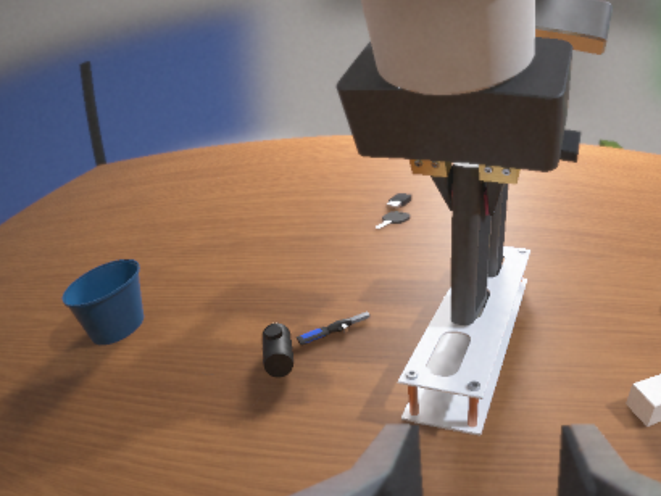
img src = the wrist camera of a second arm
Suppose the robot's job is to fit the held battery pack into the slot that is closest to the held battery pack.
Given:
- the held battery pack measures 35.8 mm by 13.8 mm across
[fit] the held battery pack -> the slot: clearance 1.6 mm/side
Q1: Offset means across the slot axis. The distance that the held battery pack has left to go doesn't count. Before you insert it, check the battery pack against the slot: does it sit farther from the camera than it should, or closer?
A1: Closer
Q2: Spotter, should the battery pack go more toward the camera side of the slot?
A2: No
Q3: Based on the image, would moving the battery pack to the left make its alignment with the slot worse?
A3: Yes
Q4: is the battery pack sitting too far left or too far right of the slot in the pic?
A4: too far left
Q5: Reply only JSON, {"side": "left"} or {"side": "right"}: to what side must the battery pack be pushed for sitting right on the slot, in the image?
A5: {"side": "right"}
